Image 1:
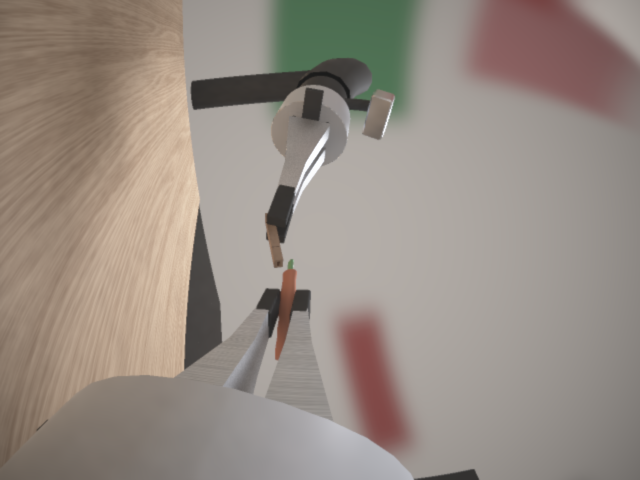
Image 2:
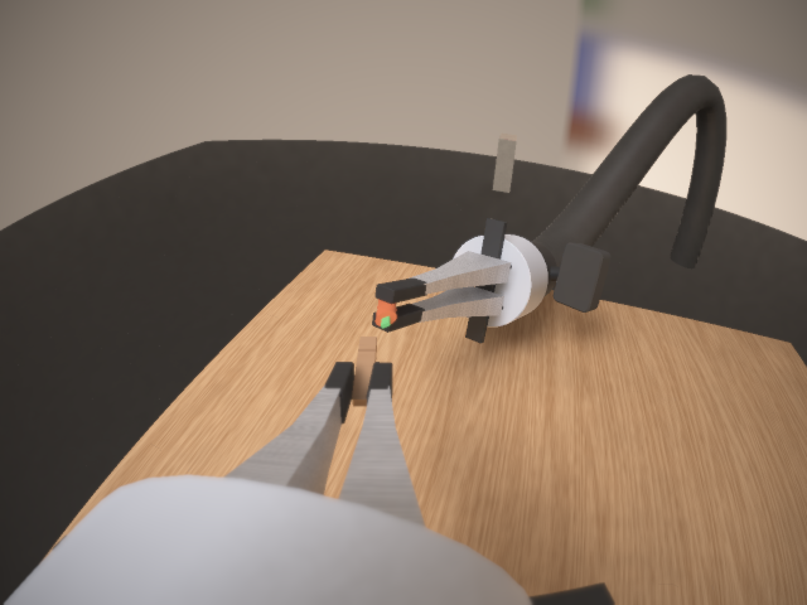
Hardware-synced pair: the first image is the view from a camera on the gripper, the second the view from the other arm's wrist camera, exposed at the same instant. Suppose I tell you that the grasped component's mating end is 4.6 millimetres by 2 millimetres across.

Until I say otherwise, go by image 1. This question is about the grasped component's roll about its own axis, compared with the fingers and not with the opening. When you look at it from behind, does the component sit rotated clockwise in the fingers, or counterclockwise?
clockwise

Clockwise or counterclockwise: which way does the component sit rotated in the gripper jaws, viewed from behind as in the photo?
Clockwise

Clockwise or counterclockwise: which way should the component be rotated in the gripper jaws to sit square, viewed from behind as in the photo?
Counterclockwise

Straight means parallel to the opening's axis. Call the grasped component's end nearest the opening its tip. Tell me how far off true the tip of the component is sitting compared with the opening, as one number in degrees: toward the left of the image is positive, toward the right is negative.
-15.7°

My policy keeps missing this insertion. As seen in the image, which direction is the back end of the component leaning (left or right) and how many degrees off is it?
Left, 15.7 degrees

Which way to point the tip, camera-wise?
Toward the camera.

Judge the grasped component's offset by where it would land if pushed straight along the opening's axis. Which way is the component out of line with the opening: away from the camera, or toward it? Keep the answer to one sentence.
It is out of line toward the camera.

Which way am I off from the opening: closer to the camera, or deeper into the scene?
Closer to the camera.

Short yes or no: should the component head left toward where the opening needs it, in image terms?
Yes
